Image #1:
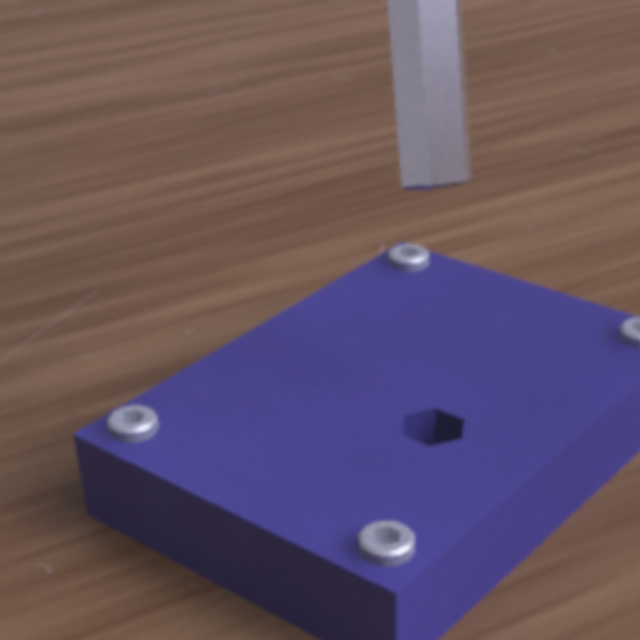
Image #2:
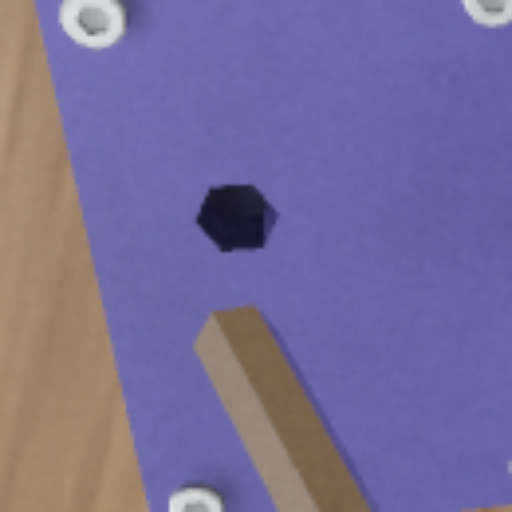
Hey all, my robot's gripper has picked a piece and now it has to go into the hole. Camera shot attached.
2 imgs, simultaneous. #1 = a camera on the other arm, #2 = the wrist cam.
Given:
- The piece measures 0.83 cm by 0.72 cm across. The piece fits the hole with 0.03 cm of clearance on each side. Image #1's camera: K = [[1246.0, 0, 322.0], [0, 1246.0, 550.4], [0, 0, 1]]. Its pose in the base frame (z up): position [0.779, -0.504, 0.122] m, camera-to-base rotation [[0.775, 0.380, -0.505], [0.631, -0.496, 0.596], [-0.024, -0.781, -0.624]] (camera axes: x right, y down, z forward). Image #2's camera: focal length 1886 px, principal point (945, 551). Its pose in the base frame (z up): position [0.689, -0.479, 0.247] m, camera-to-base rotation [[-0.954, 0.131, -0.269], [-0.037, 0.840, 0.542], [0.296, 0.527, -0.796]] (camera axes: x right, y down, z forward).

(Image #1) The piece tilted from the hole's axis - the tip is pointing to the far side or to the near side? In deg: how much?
near side, 18°

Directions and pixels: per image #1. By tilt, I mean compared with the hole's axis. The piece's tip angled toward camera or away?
toward

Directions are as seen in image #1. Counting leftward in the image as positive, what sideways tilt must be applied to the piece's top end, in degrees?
-6°

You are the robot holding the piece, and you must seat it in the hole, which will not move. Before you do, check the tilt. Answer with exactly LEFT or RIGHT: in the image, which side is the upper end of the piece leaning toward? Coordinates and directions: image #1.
LEFT
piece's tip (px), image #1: (437, 186)
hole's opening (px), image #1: (432, 426)
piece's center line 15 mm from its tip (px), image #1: (427, 42)
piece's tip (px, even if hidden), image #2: (234, 335)
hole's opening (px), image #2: (237, 218)
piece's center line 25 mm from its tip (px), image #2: (318, 489)
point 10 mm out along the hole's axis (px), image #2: (236, 253)
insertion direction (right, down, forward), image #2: [-0.30, -0.53, 0.80]
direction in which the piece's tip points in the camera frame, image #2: [-0.52, -0.63, 0.57]
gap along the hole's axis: 32.3 mm
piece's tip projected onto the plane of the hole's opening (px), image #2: (235, 210)
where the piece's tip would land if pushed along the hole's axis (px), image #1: (428, 430)

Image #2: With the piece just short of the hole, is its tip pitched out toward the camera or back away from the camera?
Out toward the camera
